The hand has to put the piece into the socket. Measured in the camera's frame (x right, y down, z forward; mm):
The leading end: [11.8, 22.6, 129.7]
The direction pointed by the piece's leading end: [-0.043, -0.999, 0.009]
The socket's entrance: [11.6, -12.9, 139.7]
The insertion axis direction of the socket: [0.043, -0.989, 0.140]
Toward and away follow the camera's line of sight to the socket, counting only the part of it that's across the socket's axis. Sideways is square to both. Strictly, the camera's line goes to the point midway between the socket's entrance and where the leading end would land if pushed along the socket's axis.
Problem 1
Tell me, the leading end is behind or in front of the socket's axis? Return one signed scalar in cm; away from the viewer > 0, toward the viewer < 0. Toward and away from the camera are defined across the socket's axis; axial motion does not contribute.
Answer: -0.5
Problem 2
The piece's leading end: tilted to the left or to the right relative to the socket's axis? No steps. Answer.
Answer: left
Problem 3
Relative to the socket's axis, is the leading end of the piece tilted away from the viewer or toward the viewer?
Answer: toward
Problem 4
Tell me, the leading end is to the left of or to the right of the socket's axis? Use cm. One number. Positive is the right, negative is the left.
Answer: 0.2
